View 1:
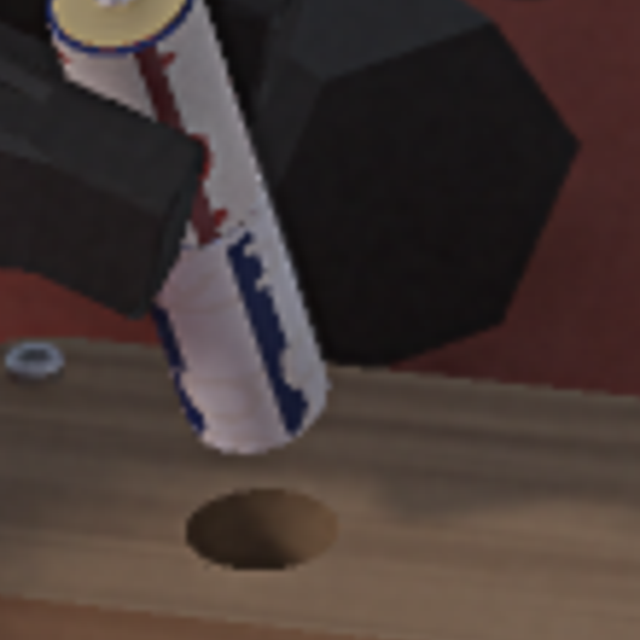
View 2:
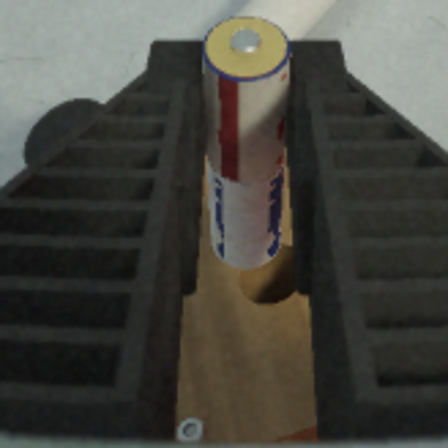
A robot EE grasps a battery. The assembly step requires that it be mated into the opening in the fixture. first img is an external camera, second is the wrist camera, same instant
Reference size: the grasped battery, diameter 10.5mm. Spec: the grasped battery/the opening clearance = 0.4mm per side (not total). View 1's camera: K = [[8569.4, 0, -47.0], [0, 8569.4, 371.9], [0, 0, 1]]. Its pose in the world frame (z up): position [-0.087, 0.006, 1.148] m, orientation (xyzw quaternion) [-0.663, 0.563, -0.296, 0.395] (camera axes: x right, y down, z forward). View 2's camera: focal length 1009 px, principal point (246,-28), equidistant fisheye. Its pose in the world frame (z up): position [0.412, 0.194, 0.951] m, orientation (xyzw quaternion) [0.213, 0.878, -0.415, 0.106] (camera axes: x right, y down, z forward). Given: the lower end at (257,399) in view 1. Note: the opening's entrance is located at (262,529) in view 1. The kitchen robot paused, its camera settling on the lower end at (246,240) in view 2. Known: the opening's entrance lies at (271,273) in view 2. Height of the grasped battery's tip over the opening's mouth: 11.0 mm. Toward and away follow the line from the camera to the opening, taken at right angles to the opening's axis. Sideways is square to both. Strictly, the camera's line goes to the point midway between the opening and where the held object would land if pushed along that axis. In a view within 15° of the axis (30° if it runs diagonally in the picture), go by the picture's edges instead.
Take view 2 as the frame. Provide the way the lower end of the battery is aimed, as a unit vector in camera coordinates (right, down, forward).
[0.00, 0.72, 0.69]
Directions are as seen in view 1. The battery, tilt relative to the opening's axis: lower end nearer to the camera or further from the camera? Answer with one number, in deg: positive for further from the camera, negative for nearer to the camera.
18.5
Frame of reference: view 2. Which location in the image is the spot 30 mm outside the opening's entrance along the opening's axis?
(196,172)
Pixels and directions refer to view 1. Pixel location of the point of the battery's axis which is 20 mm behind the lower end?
(197,220)
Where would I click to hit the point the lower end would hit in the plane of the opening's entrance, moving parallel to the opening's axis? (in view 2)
(271,274)
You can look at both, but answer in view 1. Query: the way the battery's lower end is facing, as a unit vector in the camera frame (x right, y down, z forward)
[0.24, 0.63, 0.74]
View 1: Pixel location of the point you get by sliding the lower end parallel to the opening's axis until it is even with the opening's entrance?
(262,529)
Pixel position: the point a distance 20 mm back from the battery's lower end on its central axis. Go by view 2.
(246,164)
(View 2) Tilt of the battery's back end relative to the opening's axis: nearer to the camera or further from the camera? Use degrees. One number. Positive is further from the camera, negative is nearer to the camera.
-11.9
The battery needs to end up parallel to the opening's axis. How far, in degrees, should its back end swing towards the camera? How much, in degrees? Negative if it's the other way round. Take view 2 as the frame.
-11.9
